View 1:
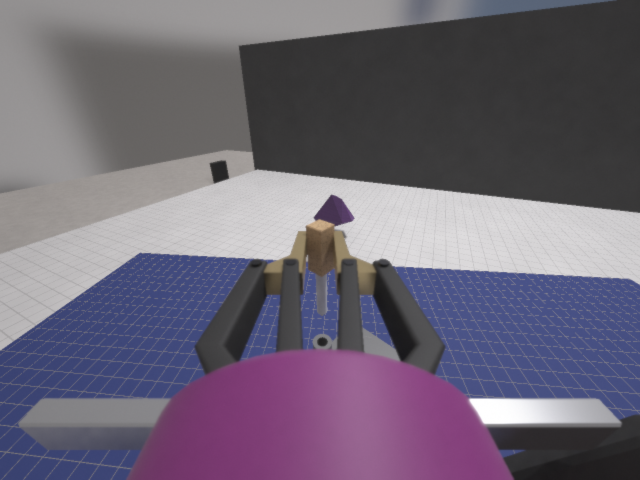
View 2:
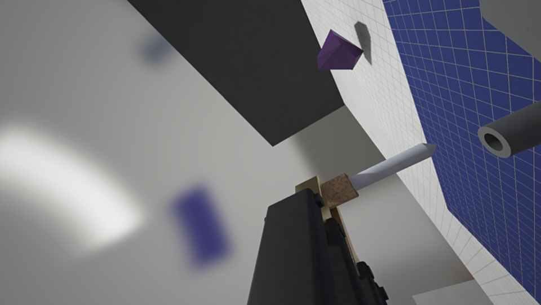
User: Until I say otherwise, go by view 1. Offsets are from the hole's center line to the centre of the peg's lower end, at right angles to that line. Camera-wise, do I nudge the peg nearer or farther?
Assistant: nearer
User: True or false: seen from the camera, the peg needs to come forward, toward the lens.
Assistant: True
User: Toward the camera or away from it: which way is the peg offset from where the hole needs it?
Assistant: Away
